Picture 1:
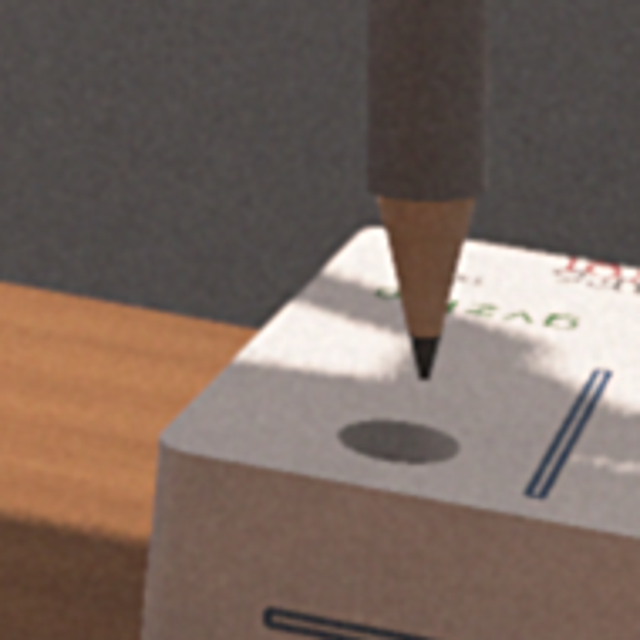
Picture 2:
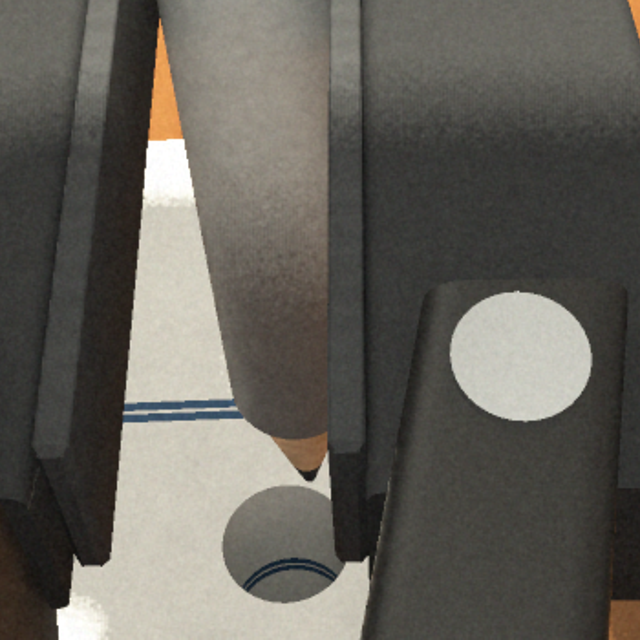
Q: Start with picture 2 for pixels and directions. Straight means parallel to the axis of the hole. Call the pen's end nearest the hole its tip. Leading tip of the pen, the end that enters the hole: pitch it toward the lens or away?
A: Toward the lens
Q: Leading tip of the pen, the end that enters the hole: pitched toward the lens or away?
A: Away
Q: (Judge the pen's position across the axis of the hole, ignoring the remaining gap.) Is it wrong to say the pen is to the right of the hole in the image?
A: No
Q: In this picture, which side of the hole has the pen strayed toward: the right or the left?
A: It has strayed toward the right.
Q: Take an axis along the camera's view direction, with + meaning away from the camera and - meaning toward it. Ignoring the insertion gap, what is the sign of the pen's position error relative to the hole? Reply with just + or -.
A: +
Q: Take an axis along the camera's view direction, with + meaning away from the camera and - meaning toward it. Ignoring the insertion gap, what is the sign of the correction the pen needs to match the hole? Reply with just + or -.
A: -
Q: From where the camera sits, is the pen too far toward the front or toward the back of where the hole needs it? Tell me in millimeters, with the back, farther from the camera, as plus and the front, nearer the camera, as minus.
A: +1.6 mm
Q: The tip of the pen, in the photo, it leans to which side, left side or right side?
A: right
